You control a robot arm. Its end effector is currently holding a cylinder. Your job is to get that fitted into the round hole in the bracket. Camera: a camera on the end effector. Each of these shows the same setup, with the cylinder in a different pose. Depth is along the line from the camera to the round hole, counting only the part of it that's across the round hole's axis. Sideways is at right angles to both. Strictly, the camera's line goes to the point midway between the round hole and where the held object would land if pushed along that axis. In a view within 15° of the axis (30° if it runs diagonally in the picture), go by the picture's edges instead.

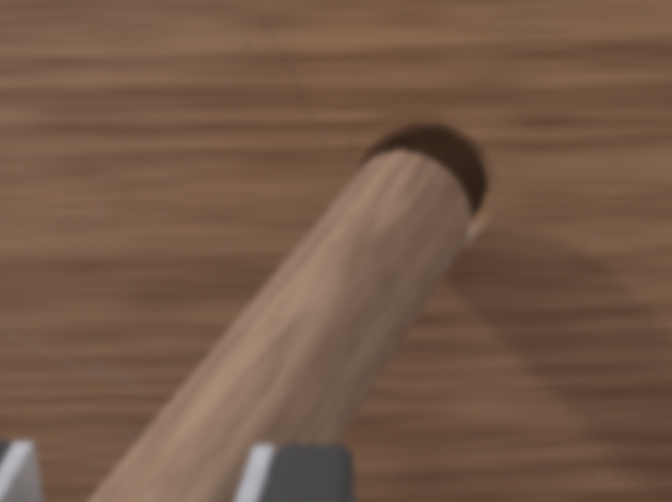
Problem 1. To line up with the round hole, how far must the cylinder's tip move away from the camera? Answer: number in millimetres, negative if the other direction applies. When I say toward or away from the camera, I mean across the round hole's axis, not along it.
0.7

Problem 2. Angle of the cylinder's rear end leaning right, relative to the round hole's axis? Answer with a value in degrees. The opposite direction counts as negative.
-19

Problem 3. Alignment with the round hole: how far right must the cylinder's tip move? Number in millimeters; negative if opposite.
2.0

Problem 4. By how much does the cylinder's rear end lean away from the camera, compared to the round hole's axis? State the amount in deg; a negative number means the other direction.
10

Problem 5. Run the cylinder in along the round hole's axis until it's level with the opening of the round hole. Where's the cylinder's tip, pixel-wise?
(411, 186)

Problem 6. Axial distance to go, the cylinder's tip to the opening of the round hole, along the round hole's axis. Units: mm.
8.0 mm

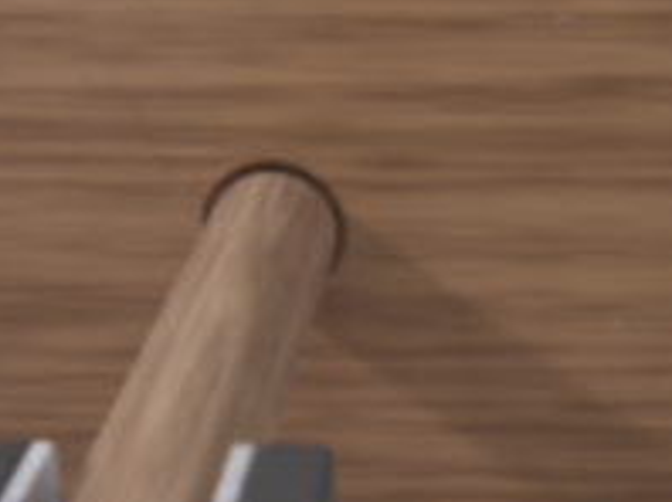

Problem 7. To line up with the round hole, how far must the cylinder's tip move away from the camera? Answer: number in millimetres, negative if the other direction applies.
-0.1

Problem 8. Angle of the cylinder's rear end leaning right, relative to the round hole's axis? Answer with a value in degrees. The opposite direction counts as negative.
0

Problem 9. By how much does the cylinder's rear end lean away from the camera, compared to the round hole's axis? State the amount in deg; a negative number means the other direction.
0

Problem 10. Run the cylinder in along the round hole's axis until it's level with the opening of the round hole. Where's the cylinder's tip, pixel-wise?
(275, 228)

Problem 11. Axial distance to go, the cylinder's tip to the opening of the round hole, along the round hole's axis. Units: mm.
0.2 mm

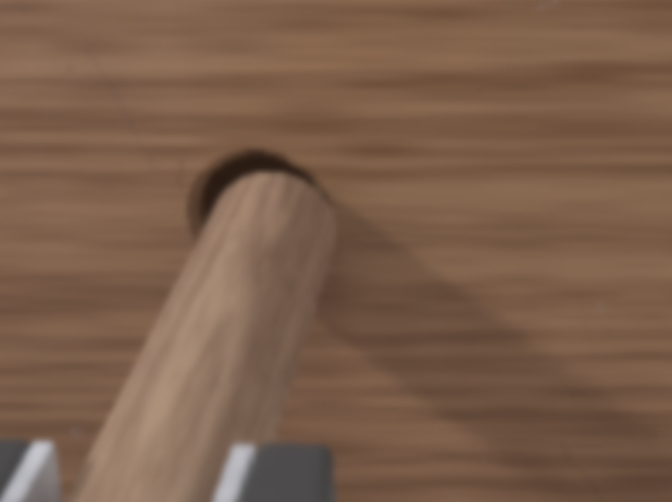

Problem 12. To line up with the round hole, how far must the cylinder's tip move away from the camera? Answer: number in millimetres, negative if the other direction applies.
-0.1

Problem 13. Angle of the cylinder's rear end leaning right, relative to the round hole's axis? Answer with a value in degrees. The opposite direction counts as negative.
-1

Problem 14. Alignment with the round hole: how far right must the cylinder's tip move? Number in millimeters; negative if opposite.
-2.4

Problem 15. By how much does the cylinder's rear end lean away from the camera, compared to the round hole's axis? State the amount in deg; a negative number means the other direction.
0

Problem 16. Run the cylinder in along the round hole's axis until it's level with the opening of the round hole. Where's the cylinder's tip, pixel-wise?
(276, 223)

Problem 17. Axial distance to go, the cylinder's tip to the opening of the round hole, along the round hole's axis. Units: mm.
1.6 mm
